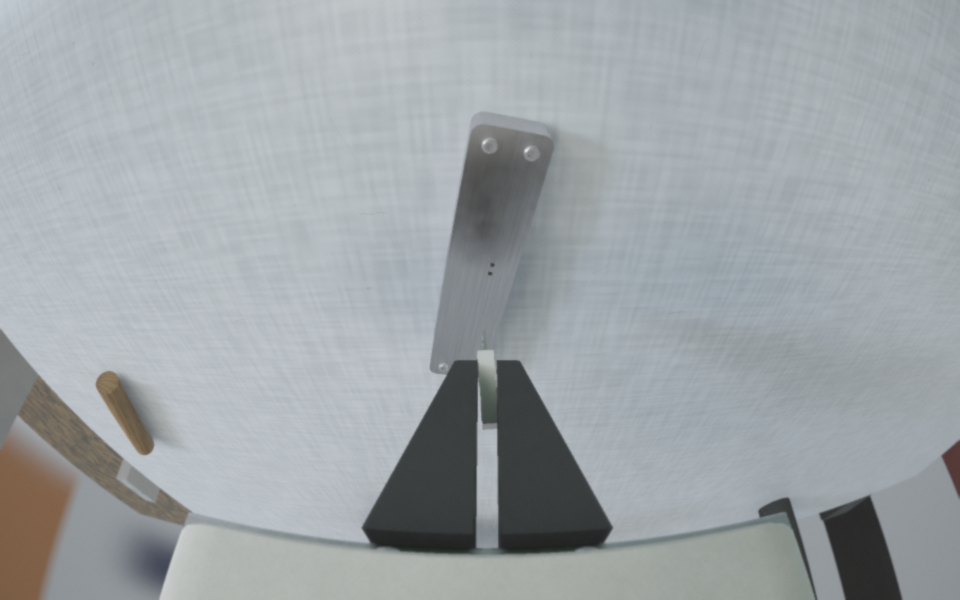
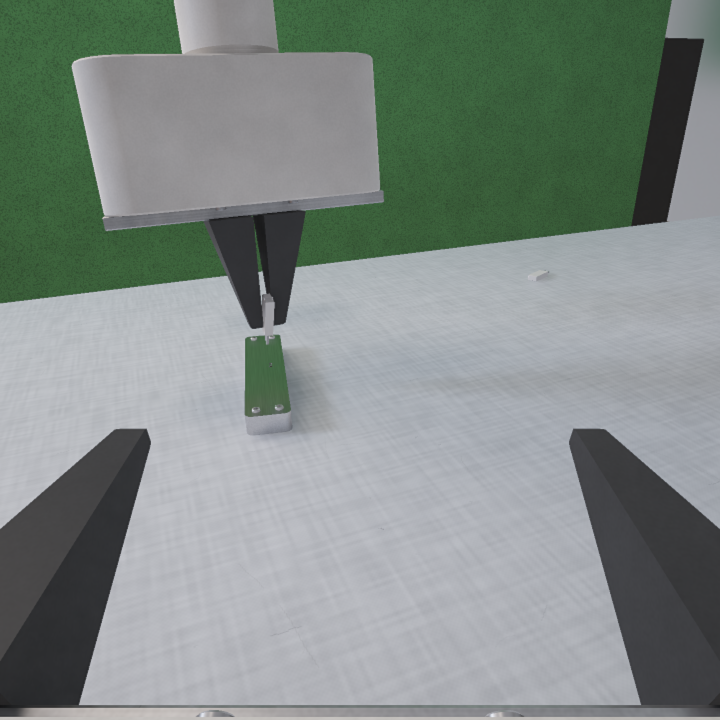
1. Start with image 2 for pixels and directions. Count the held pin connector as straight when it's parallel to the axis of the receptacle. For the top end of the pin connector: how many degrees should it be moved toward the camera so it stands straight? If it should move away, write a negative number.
-16°
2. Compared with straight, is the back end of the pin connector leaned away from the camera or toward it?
Toward the camera
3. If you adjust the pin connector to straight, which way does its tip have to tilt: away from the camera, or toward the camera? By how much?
Toward the camera, 16 degrees
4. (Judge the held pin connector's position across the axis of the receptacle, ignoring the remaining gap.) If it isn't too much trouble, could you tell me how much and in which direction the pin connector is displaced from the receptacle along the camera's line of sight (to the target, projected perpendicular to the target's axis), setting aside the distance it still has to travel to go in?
10 mm toward the camera
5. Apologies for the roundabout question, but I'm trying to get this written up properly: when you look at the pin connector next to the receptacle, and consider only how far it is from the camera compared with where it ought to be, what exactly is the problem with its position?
It's too close to the camera
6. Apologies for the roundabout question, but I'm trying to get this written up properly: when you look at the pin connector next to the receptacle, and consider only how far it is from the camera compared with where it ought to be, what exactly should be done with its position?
Move it farther from the camera
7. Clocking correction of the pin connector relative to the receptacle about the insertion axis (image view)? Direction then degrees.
CW 11 deg
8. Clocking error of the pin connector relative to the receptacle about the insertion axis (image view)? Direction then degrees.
CCW 11 deg
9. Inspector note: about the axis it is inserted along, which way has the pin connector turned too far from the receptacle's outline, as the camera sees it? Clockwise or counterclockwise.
counterclockwise
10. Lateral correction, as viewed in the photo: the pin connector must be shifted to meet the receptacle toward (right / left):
Right
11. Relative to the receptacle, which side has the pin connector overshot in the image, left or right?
Left
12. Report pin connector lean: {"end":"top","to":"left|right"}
{"end":"top","to":"right"}
